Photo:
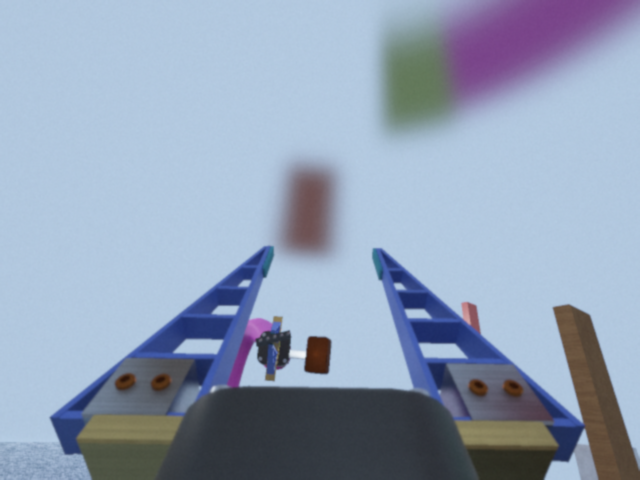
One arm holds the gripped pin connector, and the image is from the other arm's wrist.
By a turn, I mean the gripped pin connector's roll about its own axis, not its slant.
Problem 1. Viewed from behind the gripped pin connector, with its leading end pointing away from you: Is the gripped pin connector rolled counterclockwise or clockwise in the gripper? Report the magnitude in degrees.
Clockwise, 19°
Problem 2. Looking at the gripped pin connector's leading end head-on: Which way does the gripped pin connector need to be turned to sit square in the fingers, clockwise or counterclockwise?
Clockwise
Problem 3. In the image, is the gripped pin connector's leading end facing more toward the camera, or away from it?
Toward
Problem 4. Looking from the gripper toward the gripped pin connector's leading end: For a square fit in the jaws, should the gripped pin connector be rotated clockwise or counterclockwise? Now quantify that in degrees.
Counterclockwise, 19°
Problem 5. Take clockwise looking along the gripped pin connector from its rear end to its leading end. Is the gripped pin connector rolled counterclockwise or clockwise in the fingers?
Clockwise
